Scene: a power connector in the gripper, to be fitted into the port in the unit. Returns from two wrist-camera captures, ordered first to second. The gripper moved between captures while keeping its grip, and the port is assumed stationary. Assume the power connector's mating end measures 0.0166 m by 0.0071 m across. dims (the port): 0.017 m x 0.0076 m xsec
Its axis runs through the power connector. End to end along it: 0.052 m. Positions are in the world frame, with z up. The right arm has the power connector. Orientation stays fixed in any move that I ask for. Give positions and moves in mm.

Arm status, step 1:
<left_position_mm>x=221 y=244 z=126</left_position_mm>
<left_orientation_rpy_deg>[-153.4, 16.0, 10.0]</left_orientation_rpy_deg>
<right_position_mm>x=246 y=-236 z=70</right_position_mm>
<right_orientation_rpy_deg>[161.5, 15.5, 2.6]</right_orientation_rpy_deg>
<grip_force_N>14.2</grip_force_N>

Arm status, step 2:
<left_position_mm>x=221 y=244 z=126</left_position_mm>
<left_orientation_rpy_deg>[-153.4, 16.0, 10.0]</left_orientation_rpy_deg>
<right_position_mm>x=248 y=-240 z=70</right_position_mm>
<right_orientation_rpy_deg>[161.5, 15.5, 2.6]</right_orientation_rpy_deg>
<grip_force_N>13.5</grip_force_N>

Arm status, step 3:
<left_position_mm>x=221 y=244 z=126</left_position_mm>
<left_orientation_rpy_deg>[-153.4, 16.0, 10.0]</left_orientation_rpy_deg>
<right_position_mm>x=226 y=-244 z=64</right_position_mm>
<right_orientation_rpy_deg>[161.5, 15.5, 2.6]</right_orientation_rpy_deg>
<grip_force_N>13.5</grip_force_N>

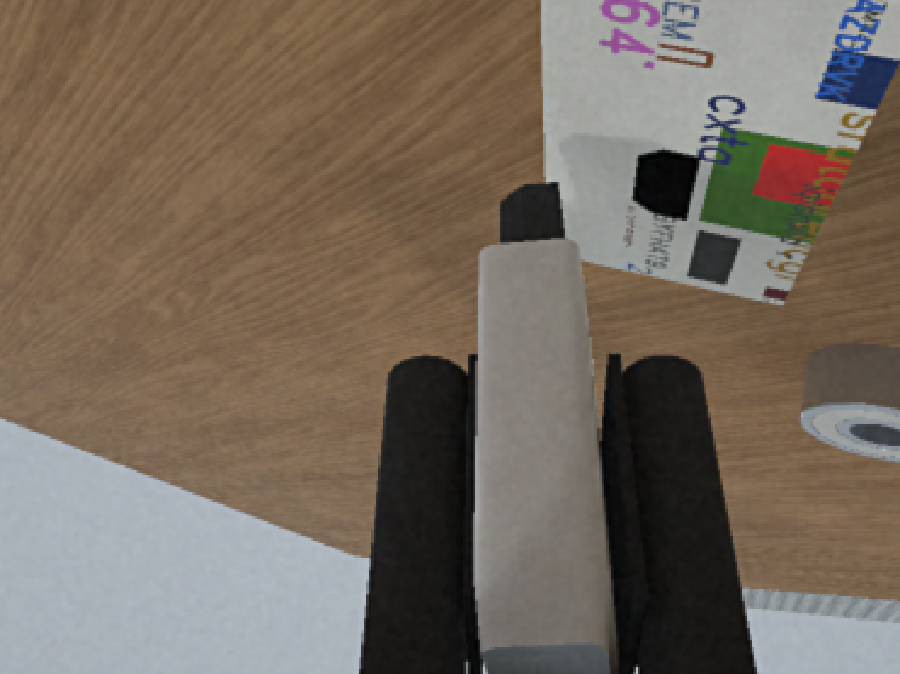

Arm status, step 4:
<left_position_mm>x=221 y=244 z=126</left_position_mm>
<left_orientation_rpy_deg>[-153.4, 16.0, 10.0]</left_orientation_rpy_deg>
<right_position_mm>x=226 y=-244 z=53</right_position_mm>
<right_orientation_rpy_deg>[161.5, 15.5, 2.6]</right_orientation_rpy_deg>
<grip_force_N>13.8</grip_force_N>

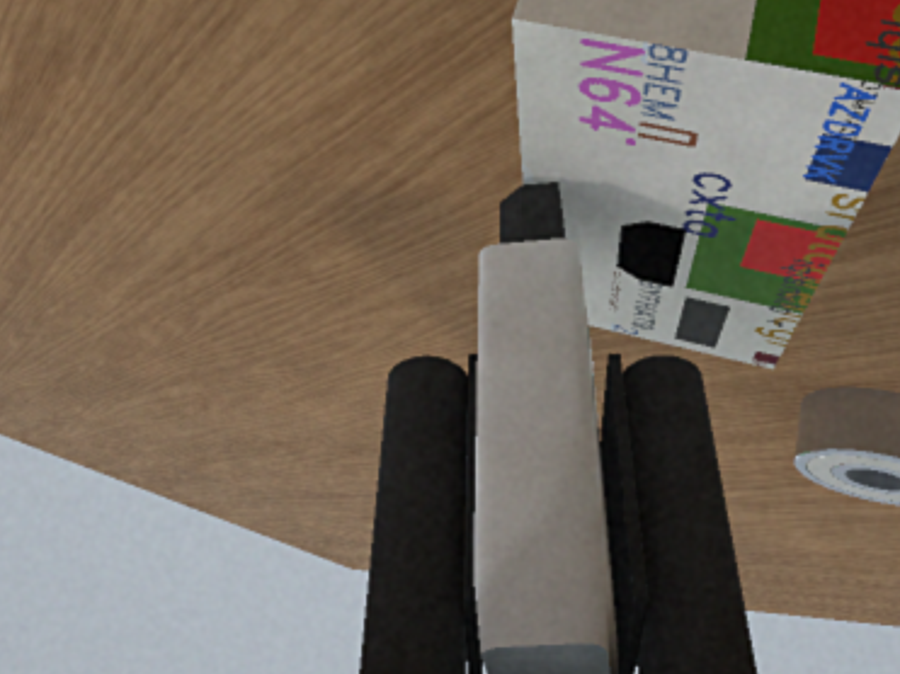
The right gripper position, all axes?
x=226 y=-244 z=53

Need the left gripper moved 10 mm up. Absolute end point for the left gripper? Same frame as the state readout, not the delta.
x=221 y=244 z=136
